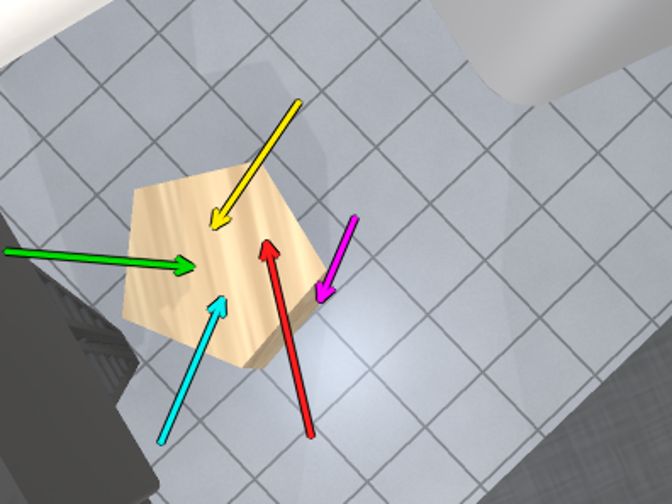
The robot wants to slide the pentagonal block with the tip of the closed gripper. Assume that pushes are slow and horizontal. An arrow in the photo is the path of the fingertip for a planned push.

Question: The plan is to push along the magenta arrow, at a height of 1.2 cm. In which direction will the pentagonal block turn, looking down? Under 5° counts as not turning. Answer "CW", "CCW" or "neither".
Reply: CW

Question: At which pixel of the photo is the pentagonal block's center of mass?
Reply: (231, 273)

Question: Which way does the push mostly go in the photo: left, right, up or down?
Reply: down

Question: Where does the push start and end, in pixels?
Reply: From (354, 218) to (320, 299)
